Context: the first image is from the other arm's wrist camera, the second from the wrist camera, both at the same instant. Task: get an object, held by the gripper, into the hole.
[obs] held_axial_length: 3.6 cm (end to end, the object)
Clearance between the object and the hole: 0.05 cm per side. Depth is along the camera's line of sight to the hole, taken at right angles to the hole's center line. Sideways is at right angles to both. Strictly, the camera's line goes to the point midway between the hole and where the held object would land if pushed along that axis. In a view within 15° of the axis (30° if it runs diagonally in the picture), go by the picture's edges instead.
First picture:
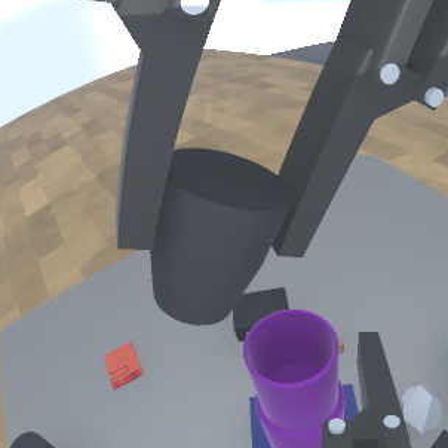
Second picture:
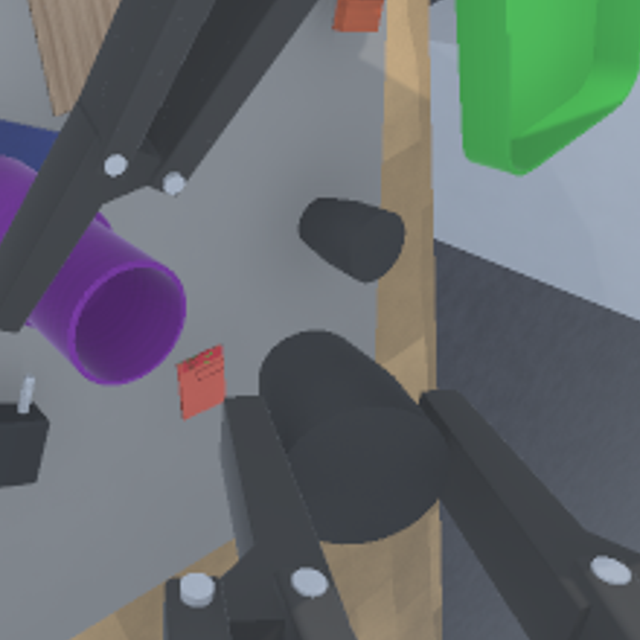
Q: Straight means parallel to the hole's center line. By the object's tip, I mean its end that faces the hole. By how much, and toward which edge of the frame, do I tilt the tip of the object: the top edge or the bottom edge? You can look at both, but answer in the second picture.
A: 17.6° toward the bottom edge

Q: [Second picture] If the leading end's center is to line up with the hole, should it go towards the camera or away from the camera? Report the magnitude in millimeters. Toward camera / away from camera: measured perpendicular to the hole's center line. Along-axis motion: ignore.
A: towards, 19.0 mm

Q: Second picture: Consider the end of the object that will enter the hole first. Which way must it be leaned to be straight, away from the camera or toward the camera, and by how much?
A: Toward the camera, 21.3°

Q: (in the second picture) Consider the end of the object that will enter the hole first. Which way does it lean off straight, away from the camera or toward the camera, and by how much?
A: Away from the camera, 21.3°

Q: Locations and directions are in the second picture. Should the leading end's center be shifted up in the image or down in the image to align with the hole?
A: down

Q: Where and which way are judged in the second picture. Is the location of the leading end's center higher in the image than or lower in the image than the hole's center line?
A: higher
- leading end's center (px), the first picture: (193,295)
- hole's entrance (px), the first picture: (290,345)
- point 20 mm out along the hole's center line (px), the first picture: (283,308)
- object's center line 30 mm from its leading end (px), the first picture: (220,199)
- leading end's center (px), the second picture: (309,374)
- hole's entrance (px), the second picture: (130,325)
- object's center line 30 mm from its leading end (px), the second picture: (352,458)
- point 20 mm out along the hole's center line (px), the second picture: (175,362)
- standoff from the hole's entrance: 37.0 mm
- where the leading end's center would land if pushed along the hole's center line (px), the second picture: (210,308)
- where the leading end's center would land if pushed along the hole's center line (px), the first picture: (224,367)

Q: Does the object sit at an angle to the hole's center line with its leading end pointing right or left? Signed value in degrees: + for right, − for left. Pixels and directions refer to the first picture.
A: -27.3

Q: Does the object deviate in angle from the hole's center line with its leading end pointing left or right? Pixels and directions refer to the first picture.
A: left
